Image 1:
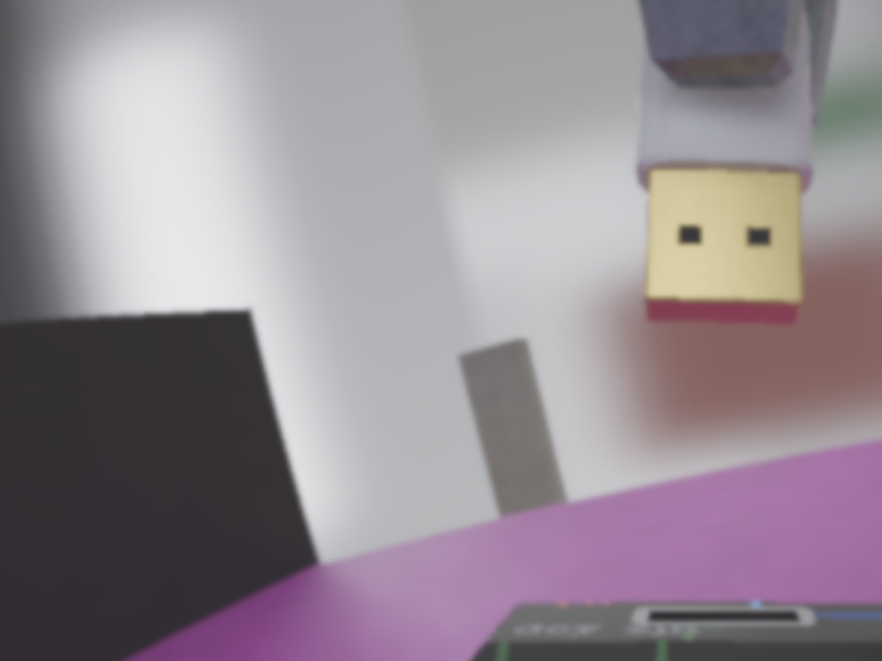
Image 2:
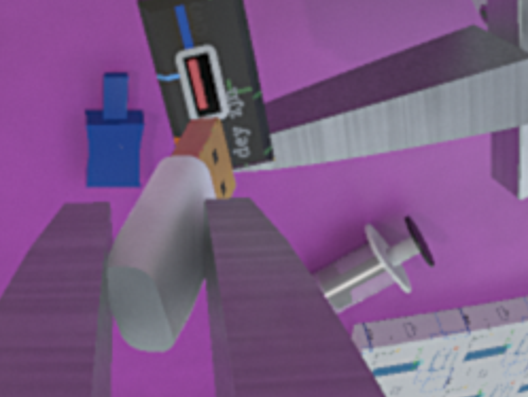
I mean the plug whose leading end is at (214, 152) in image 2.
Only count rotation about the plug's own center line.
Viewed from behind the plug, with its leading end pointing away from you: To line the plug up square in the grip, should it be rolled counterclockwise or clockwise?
clockwise
